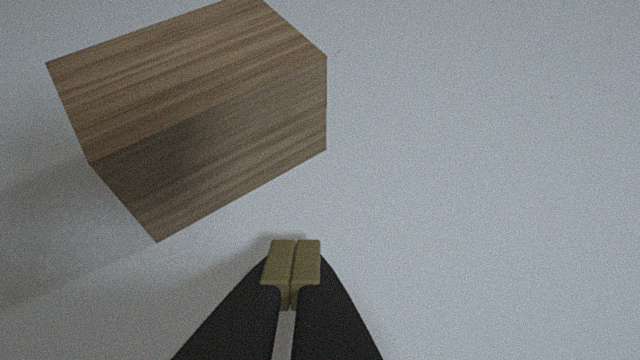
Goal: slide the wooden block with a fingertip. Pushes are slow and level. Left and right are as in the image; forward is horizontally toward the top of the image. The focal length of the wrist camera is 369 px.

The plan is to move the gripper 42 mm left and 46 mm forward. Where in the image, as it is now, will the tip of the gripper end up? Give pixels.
(185, 132)

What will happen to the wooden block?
It slides, and turns clockwise by about 40° (seen from above).
